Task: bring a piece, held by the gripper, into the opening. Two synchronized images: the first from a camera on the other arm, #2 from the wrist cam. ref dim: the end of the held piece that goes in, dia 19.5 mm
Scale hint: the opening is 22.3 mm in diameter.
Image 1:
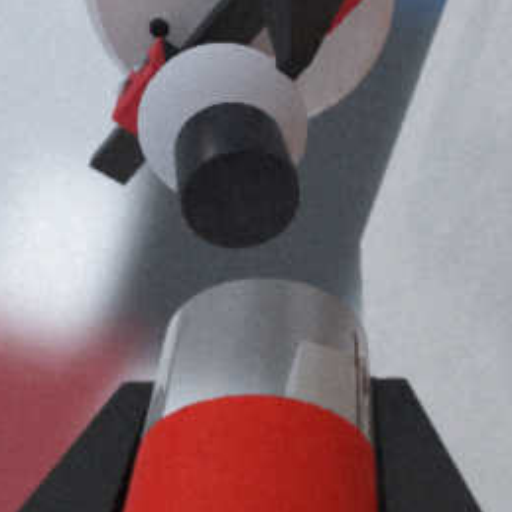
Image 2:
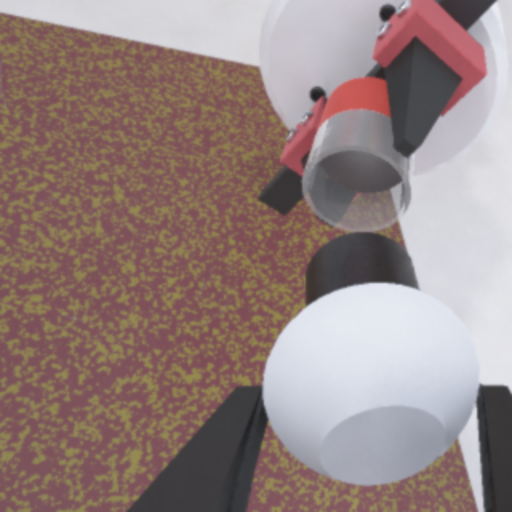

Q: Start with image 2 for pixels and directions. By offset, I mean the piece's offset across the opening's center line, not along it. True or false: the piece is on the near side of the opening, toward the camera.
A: True

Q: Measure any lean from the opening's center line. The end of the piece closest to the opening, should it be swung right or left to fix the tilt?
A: It should be swung right.

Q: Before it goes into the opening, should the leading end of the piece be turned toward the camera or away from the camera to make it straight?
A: toward

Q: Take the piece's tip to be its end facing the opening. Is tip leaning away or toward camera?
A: away

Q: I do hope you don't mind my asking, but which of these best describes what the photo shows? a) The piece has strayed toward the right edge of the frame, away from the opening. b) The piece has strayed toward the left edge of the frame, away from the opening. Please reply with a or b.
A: a

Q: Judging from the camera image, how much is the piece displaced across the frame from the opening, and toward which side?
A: 3.5 mm toward the right

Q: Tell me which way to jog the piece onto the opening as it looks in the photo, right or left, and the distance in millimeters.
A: Left, 3.5 millimeters
